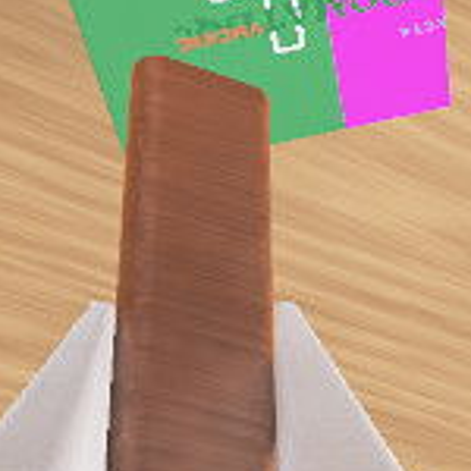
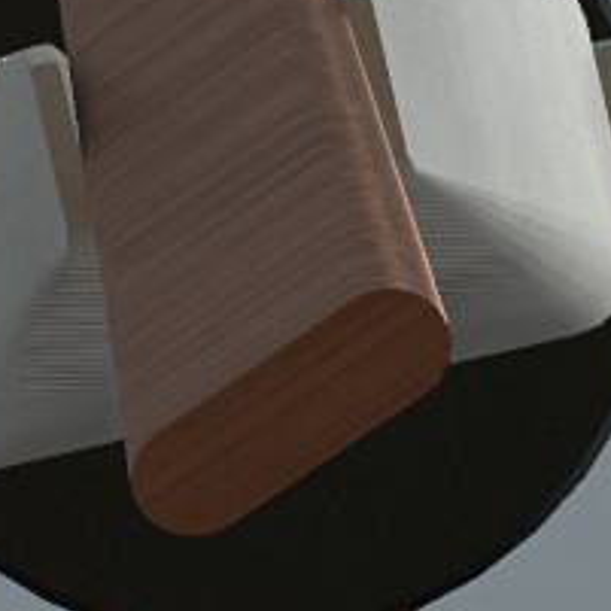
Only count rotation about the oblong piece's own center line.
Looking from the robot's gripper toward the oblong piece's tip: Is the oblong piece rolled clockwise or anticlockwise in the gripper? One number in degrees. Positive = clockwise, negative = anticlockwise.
+23
